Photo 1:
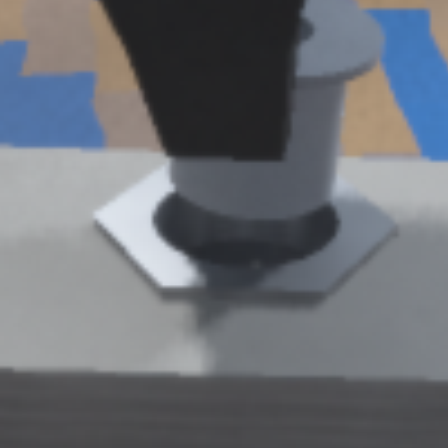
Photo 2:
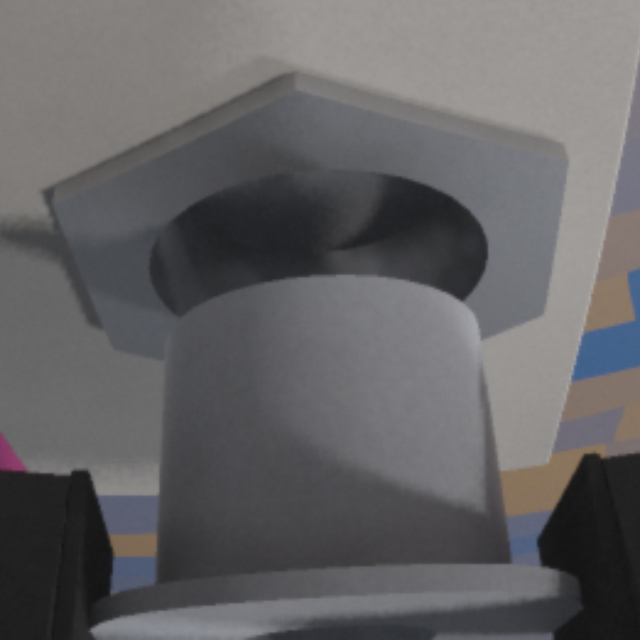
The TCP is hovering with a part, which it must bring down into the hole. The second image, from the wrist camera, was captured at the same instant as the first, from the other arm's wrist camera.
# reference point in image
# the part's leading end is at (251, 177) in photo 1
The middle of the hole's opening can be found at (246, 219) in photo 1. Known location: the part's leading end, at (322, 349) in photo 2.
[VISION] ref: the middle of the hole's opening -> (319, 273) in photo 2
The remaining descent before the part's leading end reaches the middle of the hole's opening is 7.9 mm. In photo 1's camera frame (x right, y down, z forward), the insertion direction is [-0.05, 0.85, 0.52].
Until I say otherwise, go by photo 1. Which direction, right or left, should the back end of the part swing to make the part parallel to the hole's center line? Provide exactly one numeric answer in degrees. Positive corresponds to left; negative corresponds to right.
3.7
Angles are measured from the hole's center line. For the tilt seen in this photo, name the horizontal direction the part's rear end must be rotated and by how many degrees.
Left, 3.7°
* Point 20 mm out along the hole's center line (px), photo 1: (248, 110)
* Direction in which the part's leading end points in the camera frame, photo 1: [-0.11, 0.85, 0.52]
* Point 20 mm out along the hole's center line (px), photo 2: (329, 467)
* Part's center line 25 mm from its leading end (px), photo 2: (335, 618)
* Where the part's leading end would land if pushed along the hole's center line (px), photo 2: (318, 278)
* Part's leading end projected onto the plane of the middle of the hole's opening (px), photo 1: (250, 219)
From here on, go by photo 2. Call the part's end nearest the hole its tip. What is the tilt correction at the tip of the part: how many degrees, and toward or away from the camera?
3.8° away from the camera
